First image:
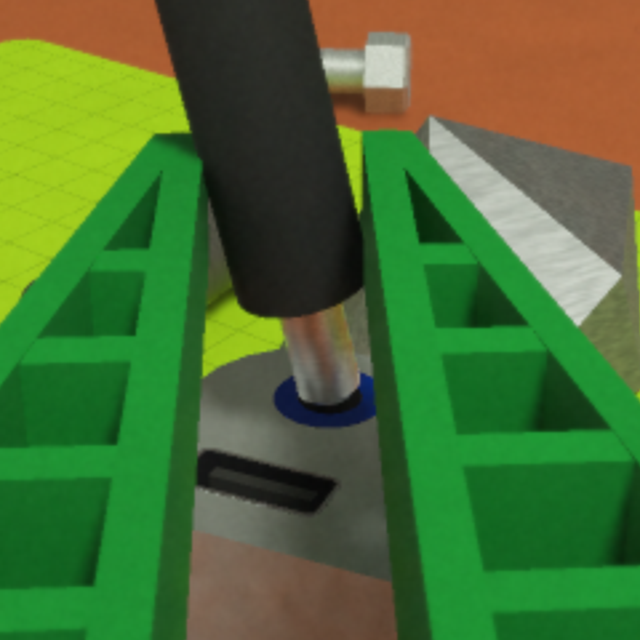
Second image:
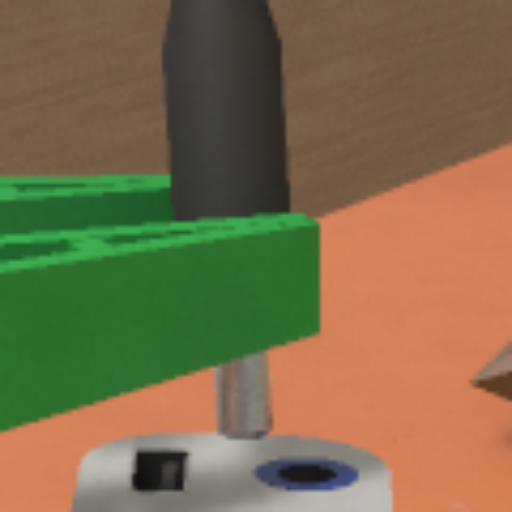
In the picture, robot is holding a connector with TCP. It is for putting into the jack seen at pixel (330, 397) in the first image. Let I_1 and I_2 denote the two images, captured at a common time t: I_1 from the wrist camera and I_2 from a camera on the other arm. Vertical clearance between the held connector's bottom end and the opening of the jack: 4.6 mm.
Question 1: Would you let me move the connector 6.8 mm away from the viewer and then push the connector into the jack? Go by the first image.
No. Swing the connector's upper end 12° to the right, pivoting on its tip. Then make that move, and guide it straight in.
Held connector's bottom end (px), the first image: (331, 393)
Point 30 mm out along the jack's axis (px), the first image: (329, 90)
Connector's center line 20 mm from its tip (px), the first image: (279, 187)
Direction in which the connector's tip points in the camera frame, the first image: [0.19, 0.89, 0.42]
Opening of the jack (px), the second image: (306, 474)
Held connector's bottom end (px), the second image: (245, 437)
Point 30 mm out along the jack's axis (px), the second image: (316, 178)
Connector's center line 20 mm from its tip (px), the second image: (232, 233)
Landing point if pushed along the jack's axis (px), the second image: (244, 482)
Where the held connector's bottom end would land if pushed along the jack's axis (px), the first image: (331, 438)

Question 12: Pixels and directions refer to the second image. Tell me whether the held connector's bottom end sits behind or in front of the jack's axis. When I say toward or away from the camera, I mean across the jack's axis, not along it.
In front

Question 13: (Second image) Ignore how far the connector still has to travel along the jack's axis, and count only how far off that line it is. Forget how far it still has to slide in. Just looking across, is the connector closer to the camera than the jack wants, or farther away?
closer
